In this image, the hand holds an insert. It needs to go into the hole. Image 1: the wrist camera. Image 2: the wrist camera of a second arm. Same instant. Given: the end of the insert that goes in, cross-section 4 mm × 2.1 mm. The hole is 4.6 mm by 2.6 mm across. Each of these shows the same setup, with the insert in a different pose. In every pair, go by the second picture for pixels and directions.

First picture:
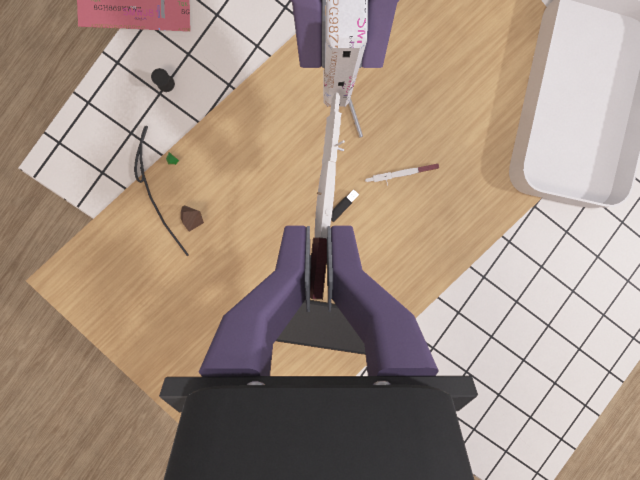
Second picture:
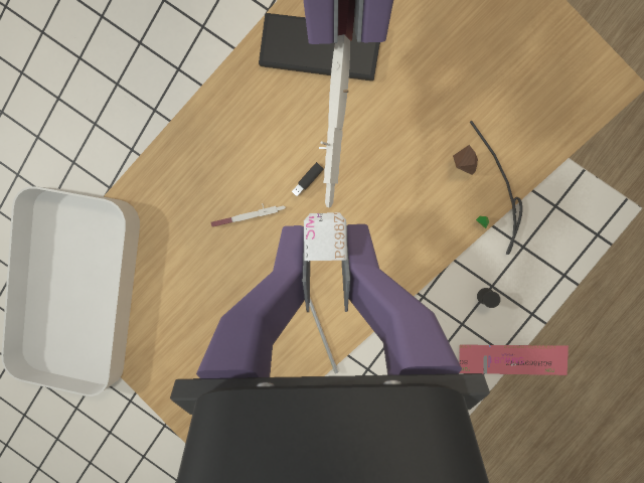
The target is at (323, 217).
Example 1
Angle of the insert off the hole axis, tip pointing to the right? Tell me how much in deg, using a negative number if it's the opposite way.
-6
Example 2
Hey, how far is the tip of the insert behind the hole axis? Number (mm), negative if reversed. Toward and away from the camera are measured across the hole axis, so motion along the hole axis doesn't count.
-0.3
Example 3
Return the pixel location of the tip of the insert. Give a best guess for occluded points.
(328, 207)
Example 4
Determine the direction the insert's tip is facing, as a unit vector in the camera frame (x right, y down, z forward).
[-0.08, 0.97, 0.21]

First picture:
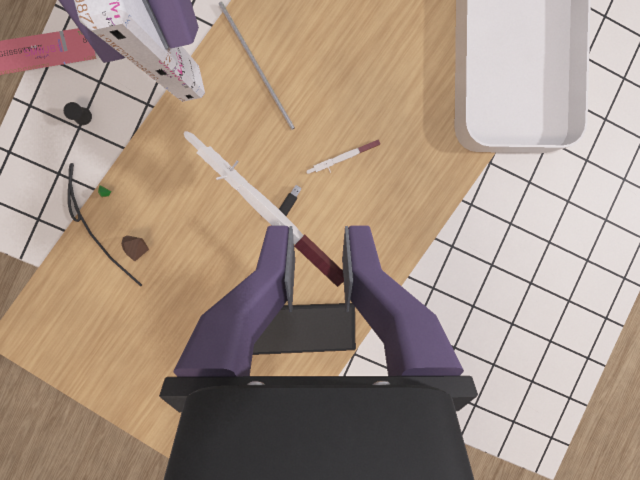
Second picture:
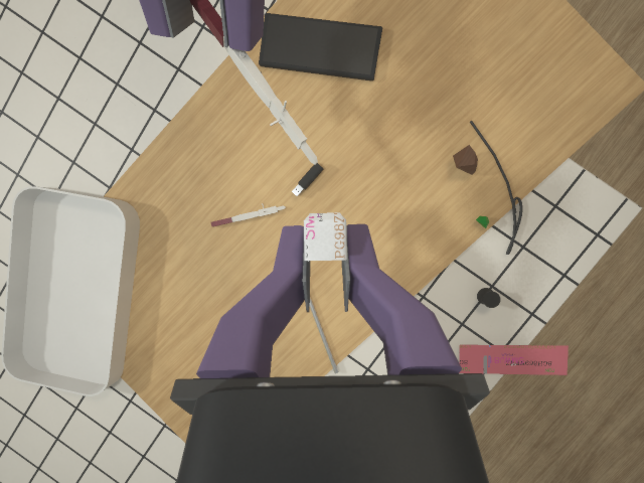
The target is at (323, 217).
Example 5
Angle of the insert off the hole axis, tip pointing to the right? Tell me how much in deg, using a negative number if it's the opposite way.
35
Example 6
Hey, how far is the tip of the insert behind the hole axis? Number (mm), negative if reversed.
3.1
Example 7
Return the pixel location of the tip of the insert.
(316, 163)
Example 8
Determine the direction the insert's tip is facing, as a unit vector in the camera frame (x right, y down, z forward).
[0.59, 0.81, 0.03]

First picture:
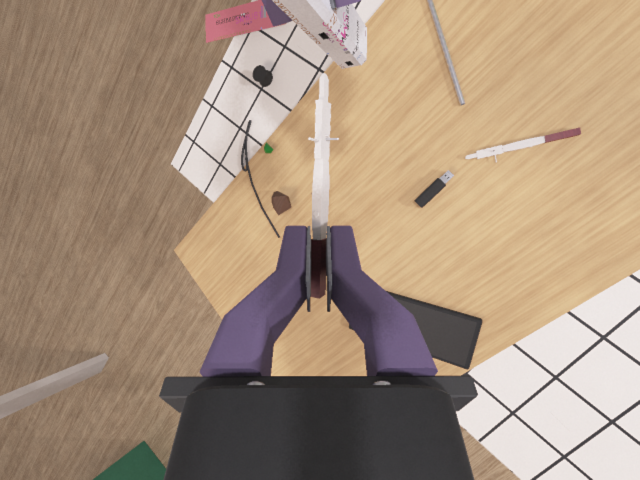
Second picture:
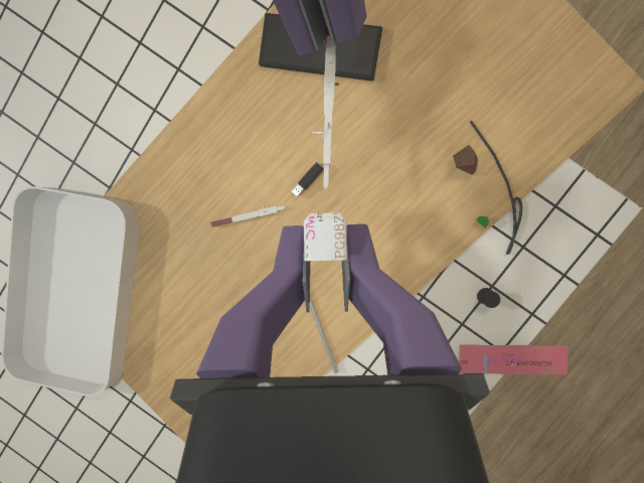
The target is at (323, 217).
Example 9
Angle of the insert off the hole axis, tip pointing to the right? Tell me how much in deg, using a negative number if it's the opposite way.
-3
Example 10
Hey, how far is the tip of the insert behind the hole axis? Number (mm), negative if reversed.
2.6
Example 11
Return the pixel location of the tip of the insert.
(325, 189)
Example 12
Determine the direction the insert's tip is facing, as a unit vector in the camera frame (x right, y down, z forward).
[-0.04, 1.00, 0.00]

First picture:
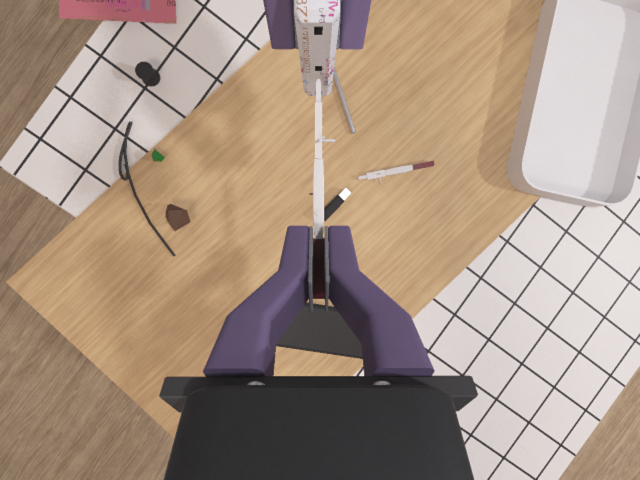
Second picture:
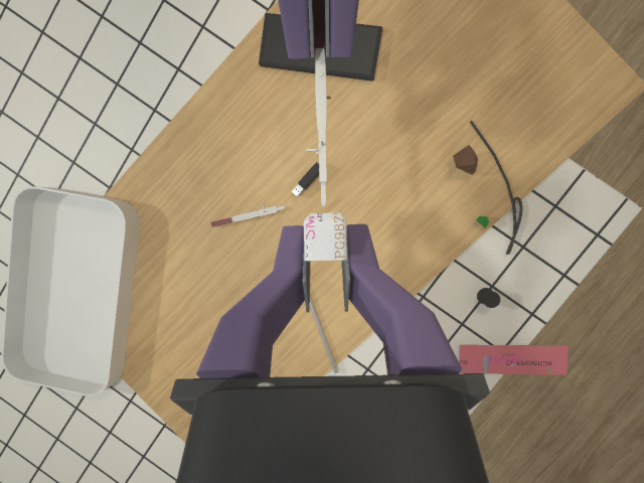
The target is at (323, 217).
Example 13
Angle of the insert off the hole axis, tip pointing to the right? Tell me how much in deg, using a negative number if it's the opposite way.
0
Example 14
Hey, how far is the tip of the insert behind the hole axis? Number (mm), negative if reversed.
0.0
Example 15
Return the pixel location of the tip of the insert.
(323, 206)
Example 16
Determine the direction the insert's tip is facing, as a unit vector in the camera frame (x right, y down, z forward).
[0.02, 1.00, 0.04]

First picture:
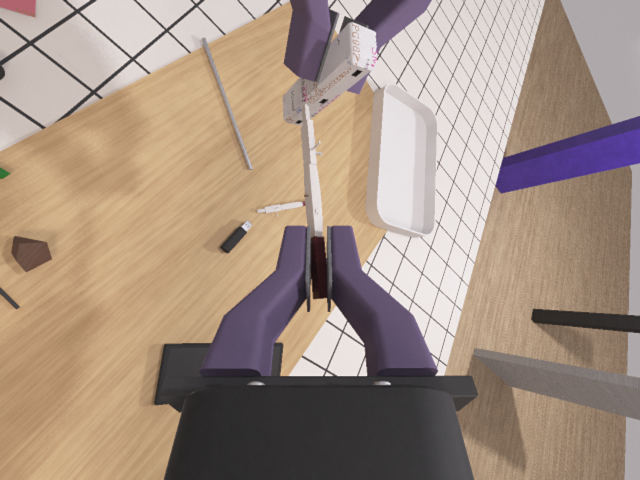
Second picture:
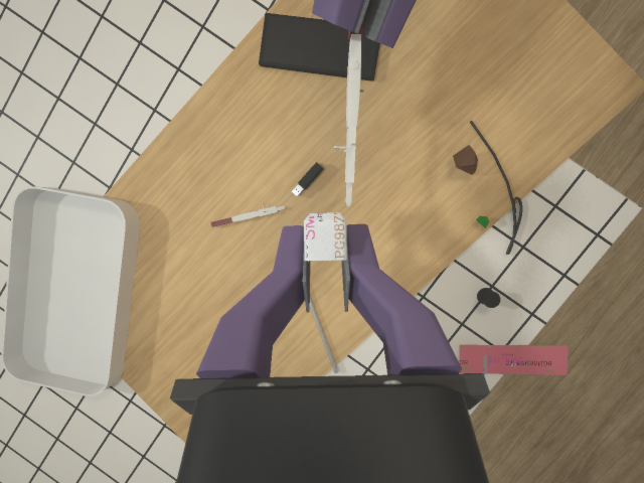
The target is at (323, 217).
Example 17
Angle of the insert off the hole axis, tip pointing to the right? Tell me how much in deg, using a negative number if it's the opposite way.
-3
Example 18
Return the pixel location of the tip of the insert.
(348, 206)
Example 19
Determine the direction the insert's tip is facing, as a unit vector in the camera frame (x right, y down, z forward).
[-0.02, 0.98, 0.21]

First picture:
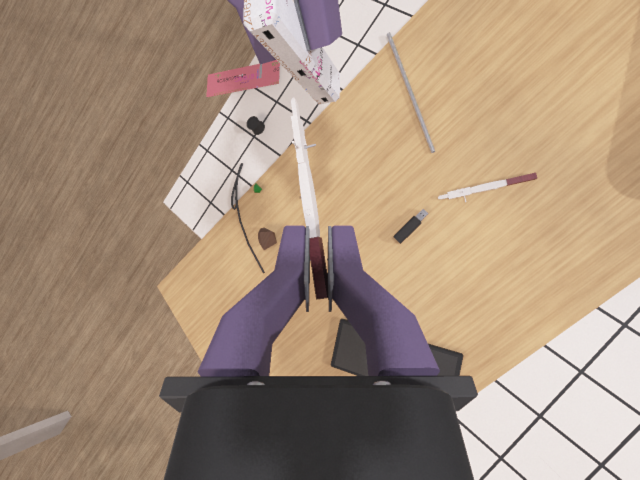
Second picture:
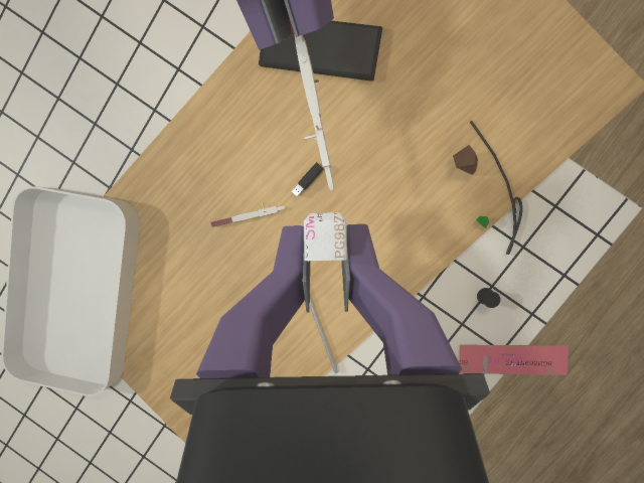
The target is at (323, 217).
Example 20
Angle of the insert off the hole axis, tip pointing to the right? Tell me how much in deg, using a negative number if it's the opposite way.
11
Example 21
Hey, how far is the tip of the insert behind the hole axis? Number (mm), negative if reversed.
0.1
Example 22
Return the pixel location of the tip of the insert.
(332, 190)
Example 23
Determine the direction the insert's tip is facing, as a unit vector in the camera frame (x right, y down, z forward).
[0.21, 0.98, 0.05]
